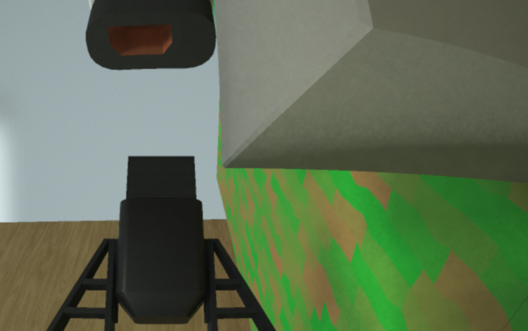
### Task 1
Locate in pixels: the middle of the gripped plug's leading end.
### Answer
(161, 166)
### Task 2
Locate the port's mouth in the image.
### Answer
(140, 40)
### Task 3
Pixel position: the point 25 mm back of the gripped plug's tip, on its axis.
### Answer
(161, 234)
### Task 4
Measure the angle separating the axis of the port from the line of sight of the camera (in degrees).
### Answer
37
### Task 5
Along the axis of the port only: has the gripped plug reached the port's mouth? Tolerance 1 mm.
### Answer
No
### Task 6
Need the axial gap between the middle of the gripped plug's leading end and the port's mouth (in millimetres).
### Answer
40
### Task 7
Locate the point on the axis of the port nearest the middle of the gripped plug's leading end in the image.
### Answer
(136, 122)
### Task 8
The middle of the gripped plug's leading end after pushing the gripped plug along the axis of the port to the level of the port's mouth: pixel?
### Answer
(161, 85)
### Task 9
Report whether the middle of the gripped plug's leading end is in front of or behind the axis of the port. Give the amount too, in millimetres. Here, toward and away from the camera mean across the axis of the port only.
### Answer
22 mm behind
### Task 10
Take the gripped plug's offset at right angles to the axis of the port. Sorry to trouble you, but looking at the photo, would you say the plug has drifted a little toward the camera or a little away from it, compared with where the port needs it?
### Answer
away
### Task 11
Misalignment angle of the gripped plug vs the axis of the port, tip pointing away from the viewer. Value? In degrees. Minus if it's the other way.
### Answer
0
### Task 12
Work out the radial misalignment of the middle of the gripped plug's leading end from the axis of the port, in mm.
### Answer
24
